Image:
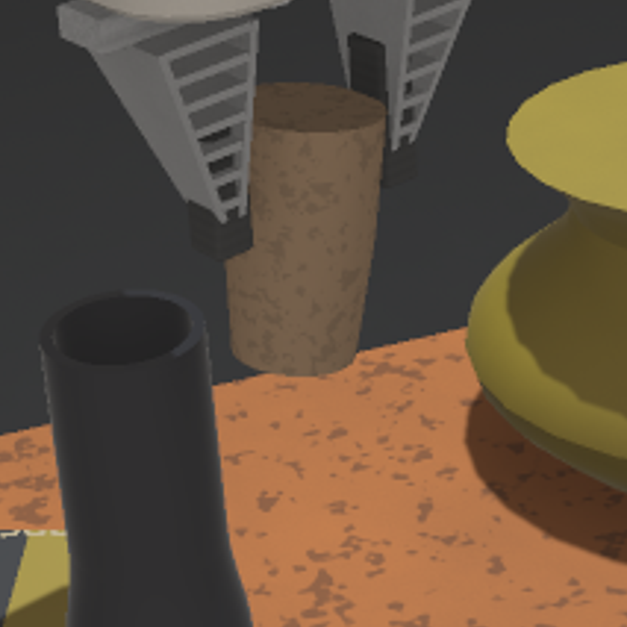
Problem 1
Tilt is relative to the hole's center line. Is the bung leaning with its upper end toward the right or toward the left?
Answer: Its upper end is leaning toward the right.

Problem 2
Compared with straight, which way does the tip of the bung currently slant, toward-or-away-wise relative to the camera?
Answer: Toward the camera

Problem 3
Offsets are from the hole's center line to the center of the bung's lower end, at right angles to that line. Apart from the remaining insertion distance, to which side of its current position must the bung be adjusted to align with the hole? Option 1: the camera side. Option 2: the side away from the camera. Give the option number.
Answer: 2

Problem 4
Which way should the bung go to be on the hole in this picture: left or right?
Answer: left

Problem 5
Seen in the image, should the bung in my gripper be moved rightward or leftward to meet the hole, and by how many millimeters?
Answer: Leftward, 30.7 mm
